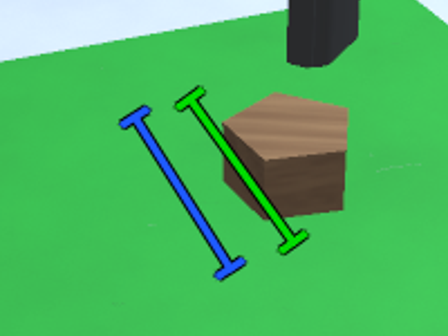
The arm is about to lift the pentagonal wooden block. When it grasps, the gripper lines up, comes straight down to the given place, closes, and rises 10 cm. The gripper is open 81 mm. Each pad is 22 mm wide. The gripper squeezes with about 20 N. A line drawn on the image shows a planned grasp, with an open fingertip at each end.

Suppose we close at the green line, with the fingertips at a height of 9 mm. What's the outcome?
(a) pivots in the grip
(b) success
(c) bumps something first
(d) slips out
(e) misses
b
